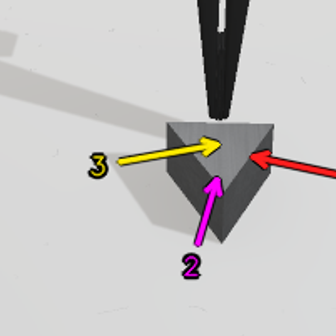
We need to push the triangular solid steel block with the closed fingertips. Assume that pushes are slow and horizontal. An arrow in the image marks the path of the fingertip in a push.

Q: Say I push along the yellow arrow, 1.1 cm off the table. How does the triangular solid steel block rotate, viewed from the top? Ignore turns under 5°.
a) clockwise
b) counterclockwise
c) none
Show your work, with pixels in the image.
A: The push goes from (120, 161) to (217, 144).
In the image, it goes mostly right.
The center of mass is at (220, 169).
The push's line passes above the center of mass.
Pushing right, above the center of mass, turns it clockwise.
Answer: a
